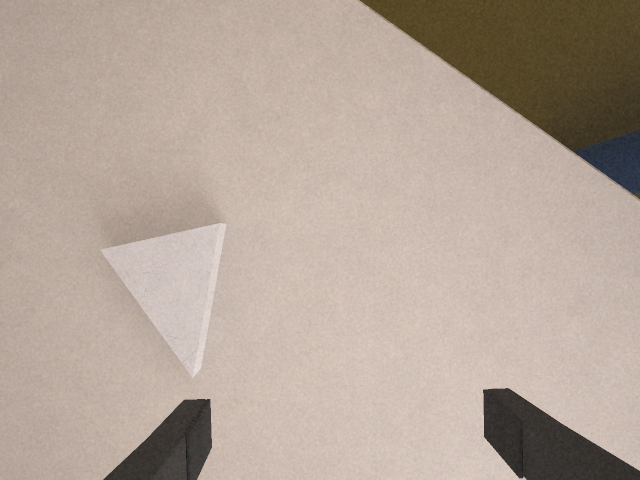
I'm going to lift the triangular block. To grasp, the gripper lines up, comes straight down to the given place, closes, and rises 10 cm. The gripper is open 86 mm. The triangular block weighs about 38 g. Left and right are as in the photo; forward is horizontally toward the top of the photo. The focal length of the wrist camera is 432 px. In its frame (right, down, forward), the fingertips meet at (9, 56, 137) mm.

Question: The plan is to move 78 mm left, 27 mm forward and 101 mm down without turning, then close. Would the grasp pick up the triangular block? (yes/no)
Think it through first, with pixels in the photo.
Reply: Open fingertips: (109, 292) and (267, 287)
Their height above the table: 8 mm
Way in: clear.
The fingers overlap it by 10 mm from their tips.
Width at the pads: 44 mm
Once gripped, the pads press on it about 25° from head-on.
Weight: about 38 g
Center of mass: (176, 281), 5 mm horizontally from the middle of where it's gripped
The pads can hold that.
Answer: yes

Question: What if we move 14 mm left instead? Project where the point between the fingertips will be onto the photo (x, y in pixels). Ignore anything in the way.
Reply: (302, 418)

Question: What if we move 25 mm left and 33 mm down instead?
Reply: (276, 382)

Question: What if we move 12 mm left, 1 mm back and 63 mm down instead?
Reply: (310, 362)

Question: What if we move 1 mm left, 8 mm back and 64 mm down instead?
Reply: (334, 376)

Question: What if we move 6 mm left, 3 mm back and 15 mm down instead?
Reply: (326, 409)

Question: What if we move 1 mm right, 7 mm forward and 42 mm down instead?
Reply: (342, 358)

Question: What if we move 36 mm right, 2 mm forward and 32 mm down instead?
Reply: (432, 377)
